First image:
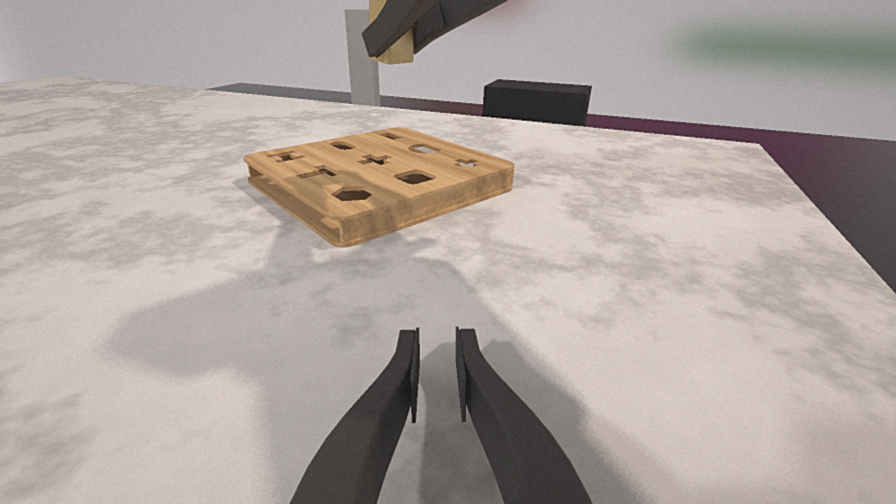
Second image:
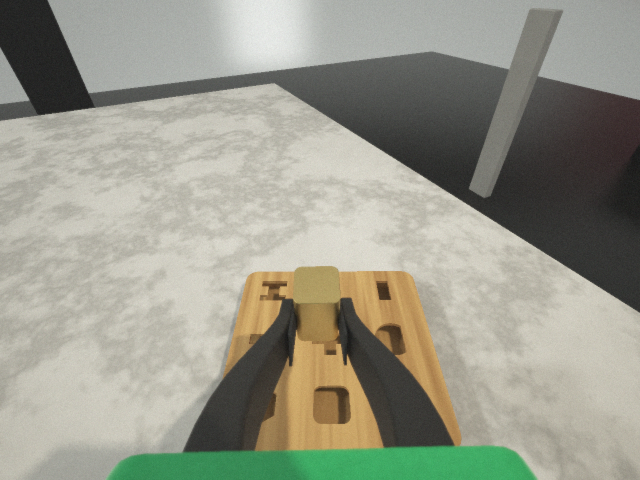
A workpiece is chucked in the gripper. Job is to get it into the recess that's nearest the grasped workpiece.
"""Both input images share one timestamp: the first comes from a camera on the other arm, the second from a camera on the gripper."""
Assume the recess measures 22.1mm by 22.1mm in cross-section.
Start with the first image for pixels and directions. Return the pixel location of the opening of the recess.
(415, 176)

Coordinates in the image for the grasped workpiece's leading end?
(391, 60)

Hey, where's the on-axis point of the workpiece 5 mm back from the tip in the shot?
(391, 50)

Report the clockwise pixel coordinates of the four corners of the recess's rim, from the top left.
(390, 175), (417, 168), (439, 177), (411, 185)

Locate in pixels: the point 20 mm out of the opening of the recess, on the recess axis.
(414, 145)

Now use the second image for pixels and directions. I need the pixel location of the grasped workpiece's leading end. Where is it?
(317, 322)

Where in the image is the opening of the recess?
(331, 404)

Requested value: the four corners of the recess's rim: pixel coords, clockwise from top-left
(313, 385), (348, 385), (351, 423), (312, 424)

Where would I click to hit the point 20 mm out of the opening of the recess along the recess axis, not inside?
(332, 388)

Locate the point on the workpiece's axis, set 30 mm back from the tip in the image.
(316, 286)

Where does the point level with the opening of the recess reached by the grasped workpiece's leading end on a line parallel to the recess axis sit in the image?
(318, 387)

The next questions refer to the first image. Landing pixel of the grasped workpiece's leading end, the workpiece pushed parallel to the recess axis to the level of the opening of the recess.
(395, 175)

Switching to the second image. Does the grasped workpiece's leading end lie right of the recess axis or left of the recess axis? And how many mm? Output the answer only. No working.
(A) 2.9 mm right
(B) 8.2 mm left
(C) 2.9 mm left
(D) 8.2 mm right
B

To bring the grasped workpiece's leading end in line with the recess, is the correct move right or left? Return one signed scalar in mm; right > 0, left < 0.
8.2

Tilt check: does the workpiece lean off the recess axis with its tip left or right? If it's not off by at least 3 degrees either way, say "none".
none

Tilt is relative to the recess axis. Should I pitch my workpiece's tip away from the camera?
No.

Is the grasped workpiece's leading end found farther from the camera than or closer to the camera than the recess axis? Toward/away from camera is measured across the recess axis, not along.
Farther

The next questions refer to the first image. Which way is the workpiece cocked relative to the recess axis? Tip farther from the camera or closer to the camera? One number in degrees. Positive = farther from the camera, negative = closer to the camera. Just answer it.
5
